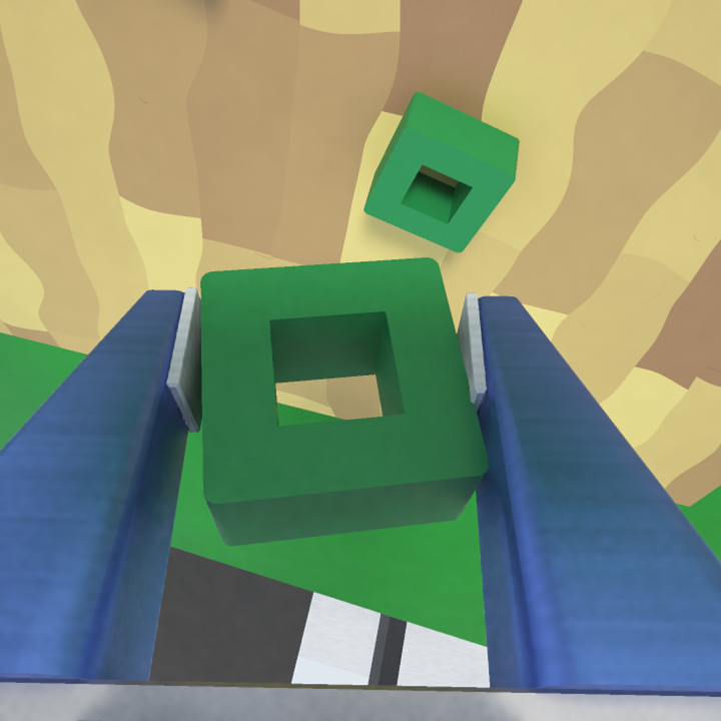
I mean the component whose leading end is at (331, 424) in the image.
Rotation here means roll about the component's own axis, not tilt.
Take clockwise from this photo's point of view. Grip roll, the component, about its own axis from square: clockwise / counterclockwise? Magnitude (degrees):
9° counterclockwise
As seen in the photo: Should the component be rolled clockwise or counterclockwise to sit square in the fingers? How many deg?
9° clockwise
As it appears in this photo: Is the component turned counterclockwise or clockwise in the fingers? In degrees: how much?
9° counterclockwise
